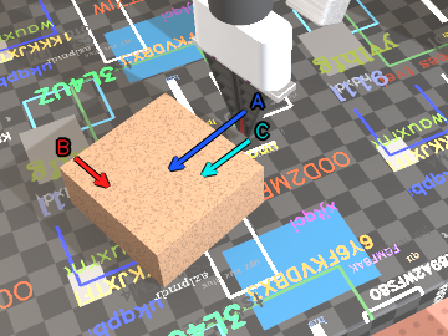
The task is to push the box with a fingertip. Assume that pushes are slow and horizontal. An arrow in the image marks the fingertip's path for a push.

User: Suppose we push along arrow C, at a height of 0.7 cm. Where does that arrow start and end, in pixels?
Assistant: From (248, 141) to (204, 174)

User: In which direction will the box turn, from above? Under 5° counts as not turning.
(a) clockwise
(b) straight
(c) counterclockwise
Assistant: b
